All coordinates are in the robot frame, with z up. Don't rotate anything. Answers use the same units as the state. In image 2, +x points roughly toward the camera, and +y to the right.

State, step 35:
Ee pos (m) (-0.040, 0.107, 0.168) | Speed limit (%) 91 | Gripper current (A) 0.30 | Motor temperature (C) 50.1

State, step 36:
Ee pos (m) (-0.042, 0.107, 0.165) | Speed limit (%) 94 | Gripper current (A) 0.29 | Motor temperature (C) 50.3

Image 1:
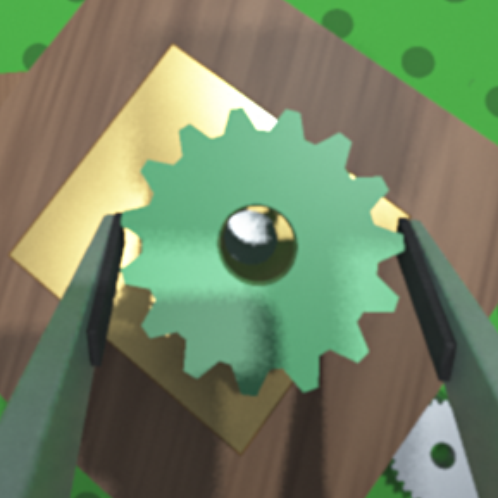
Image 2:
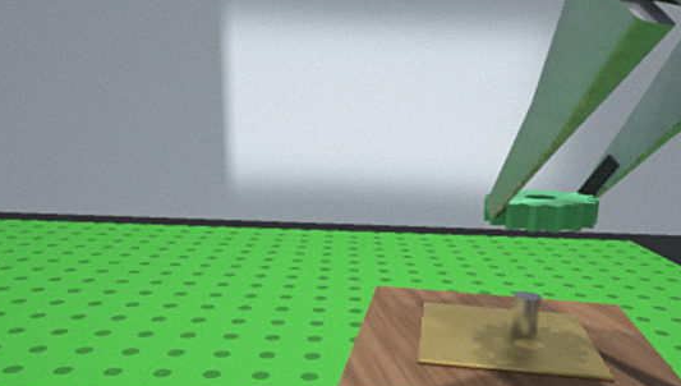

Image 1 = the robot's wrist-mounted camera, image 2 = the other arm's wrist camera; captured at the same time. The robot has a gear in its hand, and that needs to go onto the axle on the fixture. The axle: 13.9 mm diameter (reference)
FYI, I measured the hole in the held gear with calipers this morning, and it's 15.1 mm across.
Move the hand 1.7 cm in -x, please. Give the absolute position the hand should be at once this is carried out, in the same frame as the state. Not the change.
(-0.059, 0.107, 0.165)
